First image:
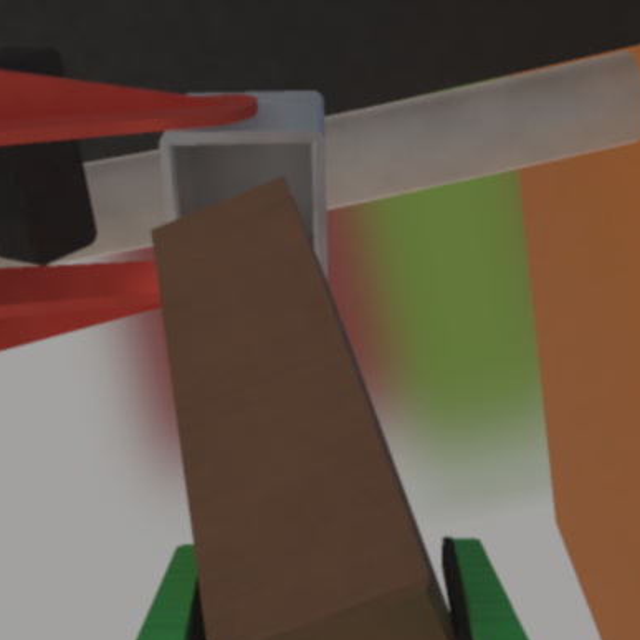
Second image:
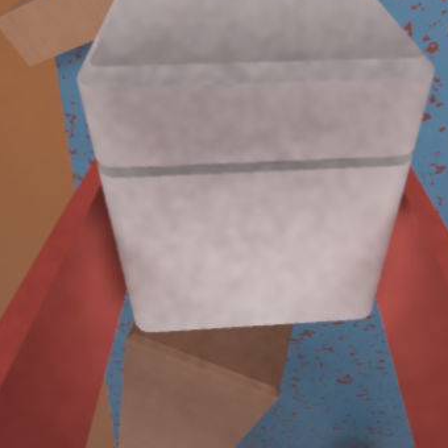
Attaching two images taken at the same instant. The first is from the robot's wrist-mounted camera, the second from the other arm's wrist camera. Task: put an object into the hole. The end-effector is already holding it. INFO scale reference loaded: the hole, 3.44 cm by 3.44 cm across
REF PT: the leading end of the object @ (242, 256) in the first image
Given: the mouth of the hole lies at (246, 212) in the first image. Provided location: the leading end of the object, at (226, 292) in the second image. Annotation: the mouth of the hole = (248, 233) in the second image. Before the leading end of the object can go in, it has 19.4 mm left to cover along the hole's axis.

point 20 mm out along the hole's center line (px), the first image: (241, 238)
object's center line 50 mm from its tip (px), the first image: (276, 383)
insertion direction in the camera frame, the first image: [-0.01, -0.48, 0.88]
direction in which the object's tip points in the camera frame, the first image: [-0.20, -0.63, 0.75]
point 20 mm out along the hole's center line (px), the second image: (248, 293)
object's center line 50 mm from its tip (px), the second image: (197, 366)
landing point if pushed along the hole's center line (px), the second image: (224, 234)
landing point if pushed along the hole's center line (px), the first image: (247, 230)
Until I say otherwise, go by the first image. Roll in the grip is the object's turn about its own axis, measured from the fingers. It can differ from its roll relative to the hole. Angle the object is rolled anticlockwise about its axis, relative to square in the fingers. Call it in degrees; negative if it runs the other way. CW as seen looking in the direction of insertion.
18
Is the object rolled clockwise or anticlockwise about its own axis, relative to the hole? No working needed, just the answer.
anticlockwise
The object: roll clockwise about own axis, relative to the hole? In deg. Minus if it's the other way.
-19
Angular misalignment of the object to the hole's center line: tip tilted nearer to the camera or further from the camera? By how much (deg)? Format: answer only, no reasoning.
nearer, 9°
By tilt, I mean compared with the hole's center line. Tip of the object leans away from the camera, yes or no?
No
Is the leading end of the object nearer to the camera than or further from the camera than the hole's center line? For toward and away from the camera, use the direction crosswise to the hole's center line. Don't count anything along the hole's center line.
further
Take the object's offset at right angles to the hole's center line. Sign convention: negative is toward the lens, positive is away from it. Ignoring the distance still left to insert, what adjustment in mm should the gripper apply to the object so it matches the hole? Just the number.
-5
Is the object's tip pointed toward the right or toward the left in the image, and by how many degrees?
Toward the left, 13°
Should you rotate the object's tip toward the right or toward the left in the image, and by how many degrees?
Toward the right, 13°
